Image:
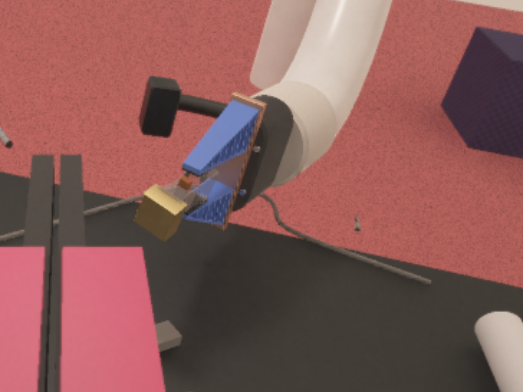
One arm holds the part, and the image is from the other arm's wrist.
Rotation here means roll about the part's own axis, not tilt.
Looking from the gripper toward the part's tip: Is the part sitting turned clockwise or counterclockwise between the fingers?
Counterclockwise

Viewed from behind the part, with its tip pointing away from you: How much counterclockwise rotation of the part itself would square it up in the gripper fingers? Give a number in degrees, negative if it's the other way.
-9
